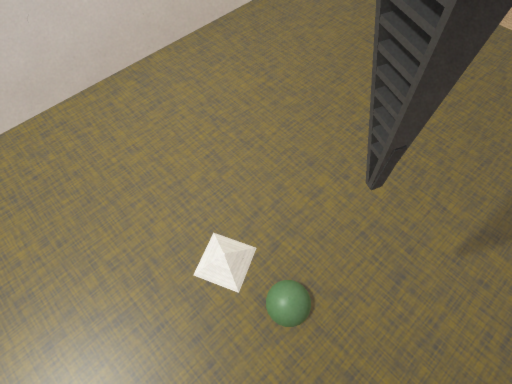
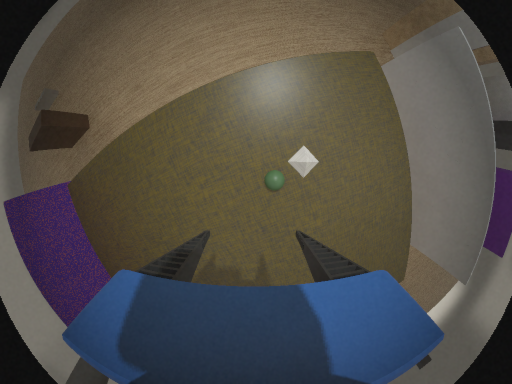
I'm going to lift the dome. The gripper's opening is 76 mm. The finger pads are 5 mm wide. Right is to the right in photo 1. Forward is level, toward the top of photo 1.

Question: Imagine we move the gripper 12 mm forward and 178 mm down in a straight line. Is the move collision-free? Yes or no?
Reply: No
